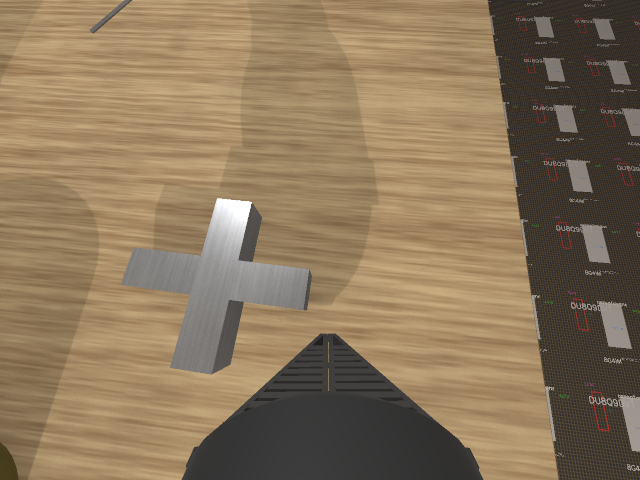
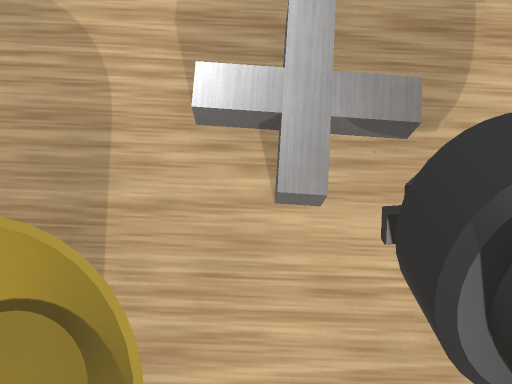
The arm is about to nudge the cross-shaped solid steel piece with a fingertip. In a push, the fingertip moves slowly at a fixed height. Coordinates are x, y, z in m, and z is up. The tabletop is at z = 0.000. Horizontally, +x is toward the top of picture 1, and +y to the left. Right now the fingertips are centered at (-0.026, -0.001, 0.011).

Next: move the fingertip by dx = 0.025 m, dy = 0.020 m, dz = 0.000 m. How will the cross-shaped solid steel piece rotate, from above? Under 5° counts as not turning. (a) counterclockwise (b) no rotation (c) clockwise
a
